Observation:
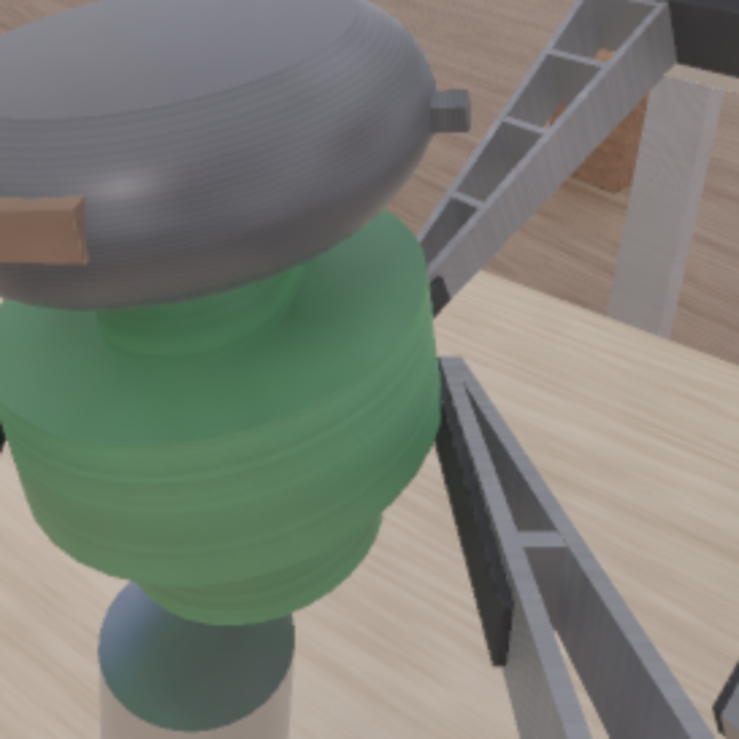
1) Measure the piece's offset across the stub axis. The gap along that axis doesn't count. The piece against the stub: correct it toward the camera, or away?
toward the camera
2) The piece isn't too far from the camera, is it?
Yes, it is.
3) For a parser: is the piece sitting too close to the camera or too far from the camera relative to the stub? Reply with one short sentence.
It is too far from the camera.
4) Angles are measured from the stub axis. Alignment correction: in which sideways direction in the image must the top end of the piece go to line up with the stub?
Right
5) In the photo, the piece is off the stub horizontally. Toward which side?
The right side
